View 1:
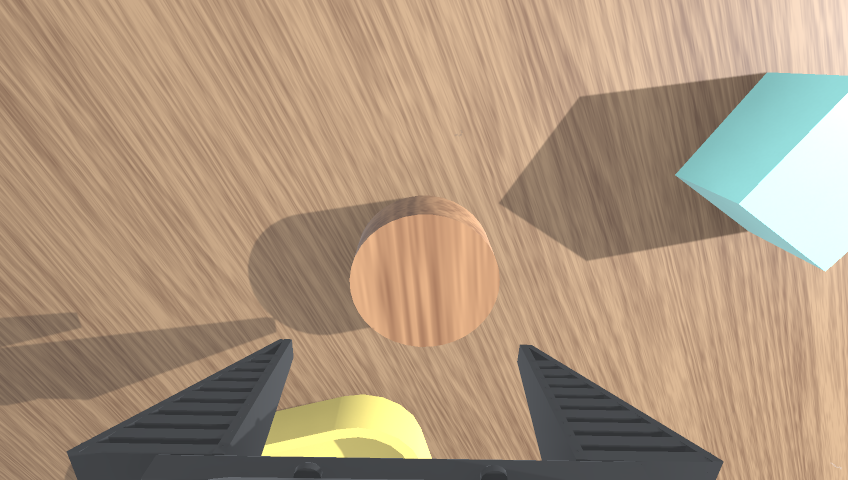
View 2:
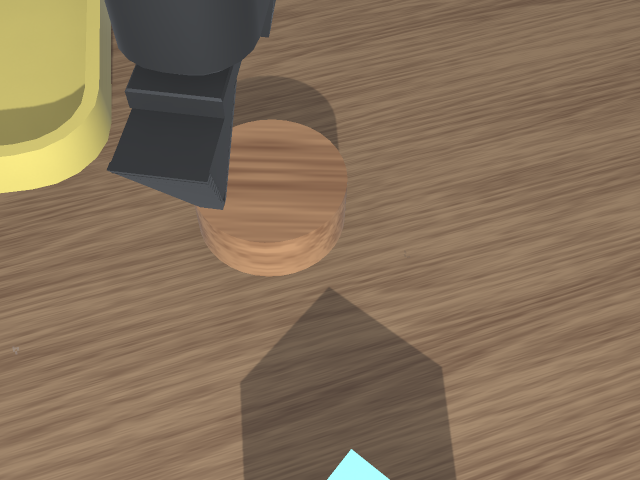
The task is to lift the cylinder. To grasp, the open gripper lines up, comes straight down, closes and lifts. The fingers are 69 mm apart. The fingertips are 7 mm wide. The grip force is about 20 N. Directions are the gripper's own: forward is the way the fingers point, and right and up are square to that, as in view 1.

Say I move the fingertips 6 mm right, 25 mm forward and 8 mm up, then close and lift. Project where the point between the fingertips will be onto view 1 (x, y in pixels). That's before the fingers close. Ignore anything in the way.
(425, 287)

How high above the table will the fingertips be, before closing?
20 mm

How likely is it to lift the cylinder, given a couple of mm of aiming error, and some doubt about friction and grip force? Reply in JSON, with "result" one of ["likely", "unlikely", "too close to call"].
{"result": "too close to call"}

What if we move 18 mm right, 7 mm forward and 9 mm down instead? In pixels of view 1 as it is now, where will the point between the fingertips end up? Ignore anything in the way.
(459, 359)

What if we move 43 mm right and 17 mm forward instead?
(530, 322)

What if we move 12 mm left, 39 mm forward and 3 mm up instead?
(377, 280)
